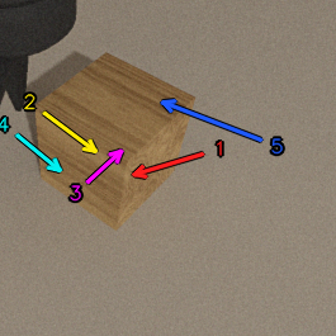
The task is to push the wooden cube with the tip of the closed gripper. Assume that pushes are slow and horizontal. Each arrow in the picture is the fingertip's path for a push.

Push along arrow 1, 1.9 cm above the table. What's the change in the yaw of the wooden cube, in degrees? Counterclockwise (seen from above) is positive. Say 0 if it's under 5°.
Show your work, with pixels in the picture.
The push goes from (202, 154) to (134, 174).
In the picture, it goes mostly left.
The center of mass is at (111, 141). Projected to the push's height, it's at (109, 154).
The push's line passes below the center of mass.
Pushing left, below the center of mass, turns it clockwise.
Answer: -18
